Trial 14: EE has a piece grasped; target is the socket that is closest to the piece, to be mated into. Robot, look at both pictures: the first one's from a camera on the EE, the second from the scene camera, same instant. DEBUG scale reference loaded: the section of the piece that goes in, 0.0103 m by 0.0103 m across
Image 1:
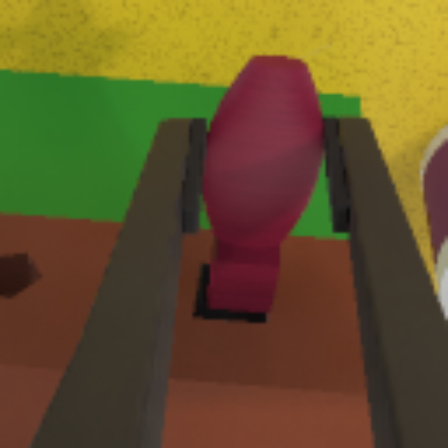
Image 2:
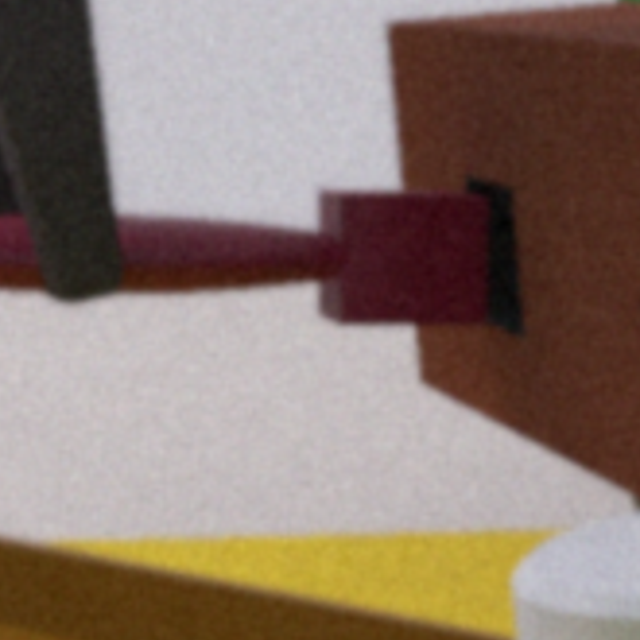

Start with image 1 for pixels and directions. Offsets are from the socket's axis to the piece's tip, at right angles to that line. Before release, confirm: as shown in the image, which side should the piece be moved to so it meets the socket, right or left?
Left

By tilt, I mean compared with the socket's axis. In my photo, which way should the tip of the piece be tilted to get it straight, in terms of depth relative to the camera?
Toward the camera

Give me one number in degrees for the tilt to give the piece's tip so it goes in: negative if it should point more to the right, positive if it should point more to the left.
-4.5°

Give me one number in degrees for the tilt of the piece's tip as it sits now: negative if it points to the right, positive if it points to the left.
+4.5°

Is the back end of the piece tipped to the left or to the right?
right
